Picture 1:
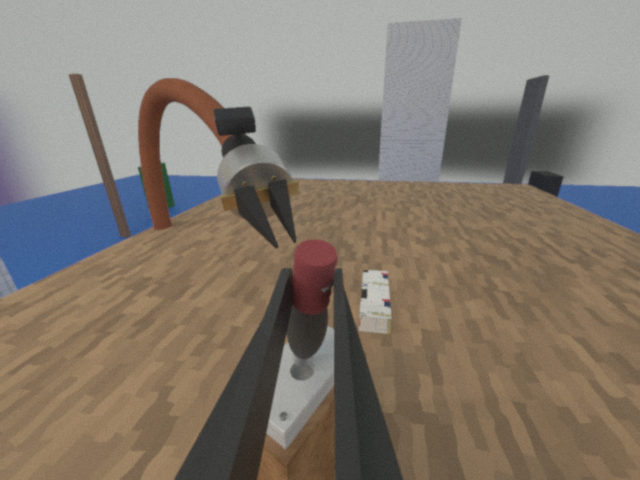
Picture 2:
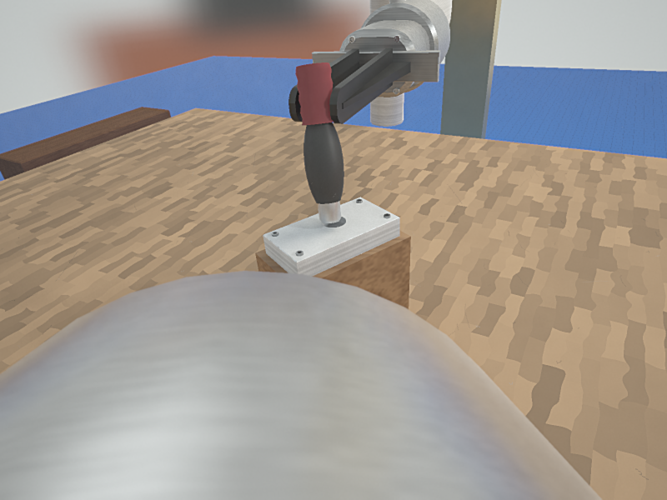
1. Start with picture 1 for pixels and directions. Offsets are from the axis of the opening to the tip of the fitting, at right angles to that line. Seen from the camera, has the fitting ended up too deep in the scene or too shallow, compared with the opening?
Too deep
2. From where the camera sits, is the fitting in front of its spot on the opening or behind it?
behind
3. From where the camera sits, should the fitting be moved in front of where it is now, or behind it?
in front
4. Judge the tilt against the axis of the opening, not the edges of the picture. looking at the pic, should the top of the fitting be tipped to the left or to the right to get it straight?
left
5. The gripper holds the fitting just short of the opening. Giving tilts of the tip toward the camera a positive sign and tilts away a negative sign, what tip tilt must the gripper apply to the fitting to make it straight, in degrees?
+14.5°
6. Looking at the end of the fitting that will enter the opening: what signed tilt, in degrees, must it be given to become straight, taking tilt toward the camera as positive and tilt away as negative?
14.5°
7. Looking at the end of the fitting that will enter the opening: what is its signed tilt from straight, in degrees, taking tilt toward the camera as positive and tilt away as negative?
-14.5°
